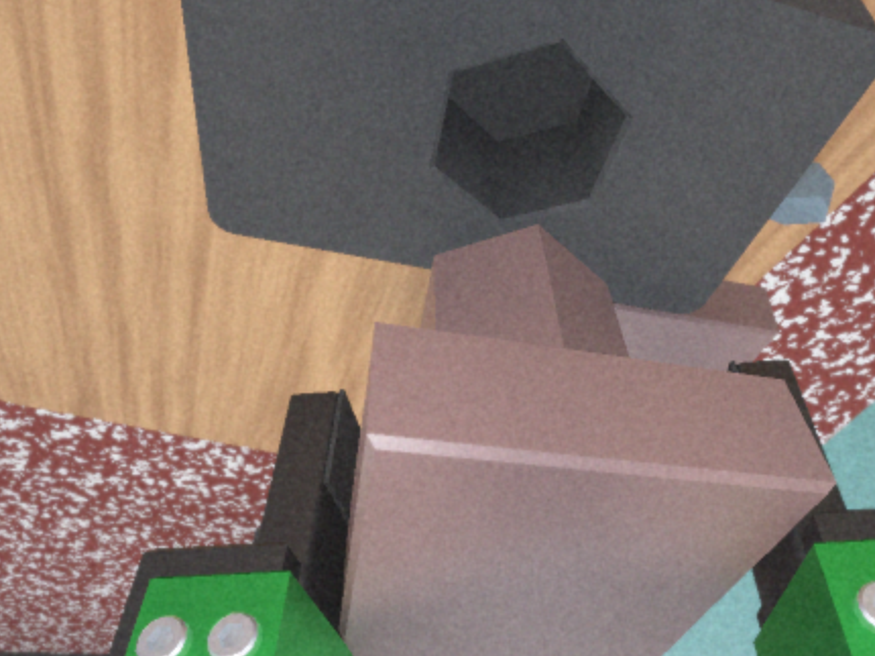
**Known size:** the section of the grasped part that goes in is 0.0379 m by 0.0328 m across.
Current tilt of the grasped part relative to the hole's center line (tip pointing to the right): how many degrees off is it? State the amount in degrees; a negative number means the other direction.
-4
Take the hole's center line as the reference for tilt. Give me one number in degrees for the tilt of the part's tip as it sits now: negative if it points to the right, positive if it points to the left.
+4°
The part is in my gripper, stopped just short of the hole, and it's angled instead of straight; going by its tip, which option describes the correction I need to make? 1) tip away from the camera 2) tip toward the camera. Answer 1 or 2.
2
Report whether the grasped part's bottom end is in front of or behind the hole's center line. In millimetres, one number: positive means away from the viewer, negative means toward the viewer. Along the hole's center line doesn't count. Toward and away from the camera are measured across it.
15
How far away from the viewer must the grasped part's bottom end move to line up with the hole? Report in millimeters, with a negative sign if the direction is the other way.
-15
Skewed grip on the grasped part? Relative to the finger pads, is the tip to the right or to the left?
left
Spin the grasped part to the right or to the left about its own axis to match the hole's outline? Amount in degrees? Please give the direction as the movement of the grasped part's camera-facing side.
right, 1°
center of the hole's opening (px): x=527, y=144
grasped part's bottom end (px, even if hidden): x=509, y=307
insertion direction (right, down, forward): [-0.02, -0.85, 0.52]
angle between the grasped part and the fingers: 5°
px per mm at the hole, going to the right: 5.1
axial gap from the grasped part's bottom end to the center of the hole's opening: 28 mm
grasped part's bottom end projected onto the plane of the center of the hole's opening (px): x=505, y=209
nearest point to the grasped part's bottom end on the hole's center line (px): x=534, y=245
